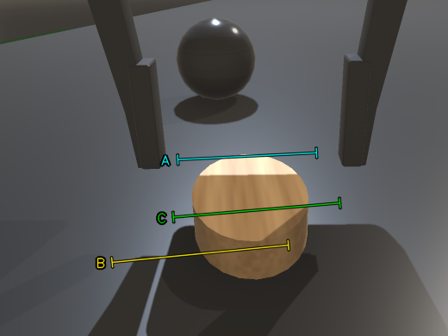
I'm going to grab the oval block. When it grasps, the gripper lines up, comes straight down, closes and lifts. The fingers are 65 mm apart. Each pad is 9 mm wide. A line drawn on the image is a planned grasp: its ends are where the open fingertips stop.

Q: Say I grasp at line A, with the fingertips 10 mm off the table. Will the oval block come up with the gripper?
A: No.
